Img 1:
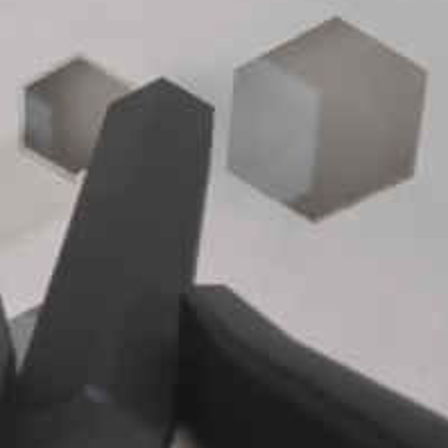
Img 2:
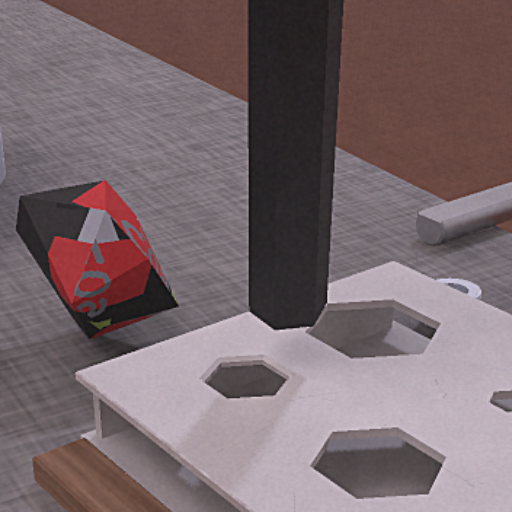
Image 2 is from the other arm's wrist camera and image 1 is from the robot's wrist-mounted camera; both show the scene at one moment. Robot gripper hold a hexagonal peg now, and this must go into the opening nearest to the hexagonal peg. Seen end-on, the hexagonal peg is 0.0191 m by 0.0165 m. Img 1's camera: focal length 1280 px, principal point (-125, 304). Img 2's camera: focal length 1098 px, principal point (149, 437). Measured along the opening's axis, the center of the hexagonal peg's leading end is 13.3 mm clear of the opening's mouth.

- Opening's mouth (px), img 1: (76, 119)
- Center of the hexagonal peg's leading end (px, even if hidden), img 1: (160, 131)
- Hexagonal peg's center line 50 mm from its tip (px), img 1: (127, 275)
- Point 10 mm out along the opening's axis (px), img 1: (76, 133)
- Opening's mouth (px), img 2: (246, 375)
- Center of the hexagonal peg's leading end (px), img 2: (287, 309)
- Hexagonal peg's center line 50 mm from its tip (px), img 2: (292, 119)
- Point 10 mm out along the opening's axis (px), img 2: (246, 339)
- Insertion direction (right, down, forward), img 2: [0.04, 0.84, 0.54]
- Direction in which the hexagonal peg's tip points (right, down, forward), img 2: [0.07, 0.72, 0.69]
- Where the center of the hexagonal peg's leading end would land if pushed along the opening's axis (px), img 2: (286, 357)
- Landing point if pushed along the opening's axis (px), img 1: (156, 113)
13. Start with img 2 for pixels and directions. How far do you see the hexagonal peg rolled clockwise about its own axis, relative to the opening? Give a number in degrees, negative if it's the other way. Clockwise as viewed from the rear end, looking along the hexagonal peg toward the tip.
-1.0
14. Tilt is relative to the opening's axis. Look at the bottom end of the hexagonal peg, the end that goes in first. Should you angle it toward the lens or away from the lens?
toward
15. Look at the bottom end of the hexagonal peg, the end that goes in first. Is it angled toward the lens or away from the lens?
away
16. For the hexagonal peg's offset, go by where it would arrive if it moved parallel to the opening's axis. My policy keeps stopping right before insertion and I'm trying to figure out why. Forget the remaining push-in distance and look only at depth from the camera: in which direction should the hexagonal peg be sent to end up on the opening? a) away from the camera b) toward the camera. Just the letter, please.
b
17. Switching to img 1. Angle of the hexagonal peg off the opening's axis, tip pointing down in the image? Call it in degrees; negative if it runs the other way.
-8.1
